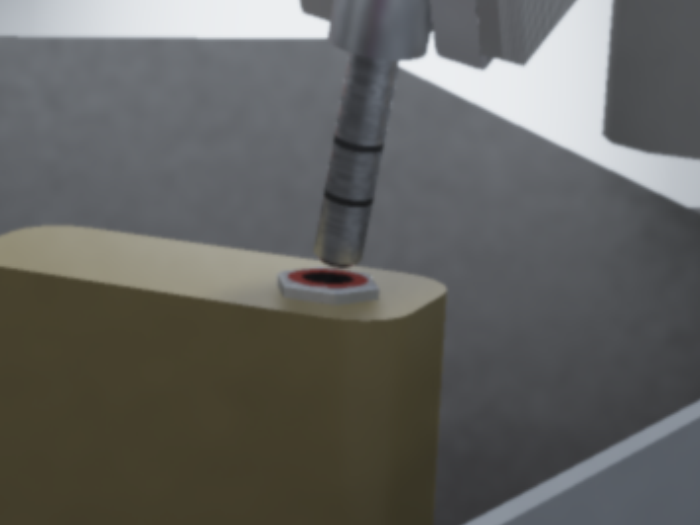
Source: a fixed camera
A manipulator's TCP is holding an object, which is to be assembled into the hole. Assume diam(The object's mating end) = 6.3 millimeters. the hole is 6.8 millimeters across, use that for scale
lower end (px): [336, 261]
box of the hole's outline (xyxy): [301, 272, 354, 284]
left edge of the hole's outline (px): [301, 276]
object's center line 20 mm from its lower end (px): [363, 118]
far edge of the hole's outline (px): [328, 272]
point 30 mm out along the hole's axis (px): [338, 52]
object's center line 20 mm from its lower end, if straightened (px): [343, 110]
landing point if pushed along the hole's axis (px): [335, 279]
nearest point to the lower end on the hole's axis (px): [328, 259]
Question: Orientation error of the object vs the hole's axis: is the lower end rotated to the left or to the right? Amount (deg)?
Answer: 7 degrees left
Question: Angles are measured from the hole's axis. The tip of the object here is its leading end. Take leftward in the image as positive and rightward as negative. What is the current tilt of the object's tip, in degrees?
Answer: 7°
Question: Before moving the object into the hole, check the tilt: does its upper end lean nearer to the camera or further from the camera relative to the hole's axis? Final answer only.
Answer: nearer
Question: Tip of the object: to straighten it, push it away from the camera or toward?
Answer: Toward
